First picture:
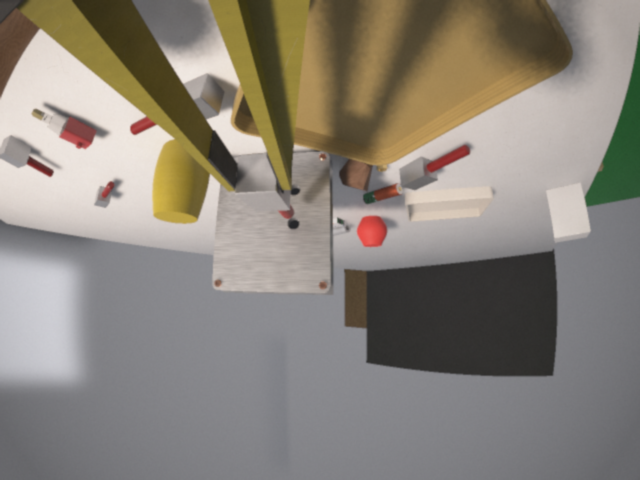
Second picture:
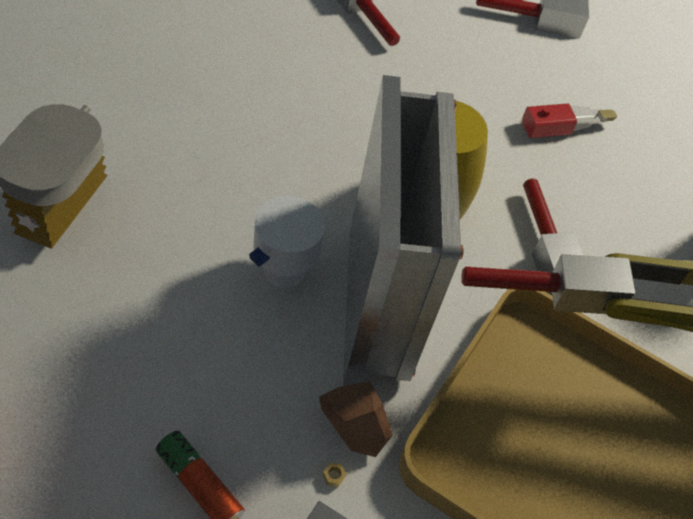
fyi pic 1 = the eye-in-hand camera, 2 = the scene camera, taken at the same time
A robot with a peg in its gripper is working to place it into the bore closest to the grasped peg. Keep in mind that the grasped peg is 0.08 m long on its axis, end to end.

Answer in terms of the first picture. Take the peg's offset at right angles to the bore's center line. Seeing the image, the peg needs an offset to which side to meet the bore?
The right
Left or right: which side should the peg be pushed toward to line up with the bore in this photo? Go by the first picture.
right
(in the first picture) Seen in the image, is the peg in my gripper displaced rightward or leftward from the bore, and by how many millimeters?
Leftward, 1.5 mm
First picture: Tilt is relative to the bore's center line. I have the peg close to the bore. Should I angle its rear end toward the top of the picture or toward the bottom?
Top
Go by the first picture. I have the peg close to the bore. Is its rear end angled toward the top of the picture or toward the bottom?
Bottom
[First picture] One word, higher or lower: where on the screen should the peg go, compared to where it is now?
lower
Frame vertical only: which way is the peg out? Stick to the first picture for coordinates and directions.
Toward the top
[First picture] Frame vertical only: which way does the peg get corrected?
Toward the bottom
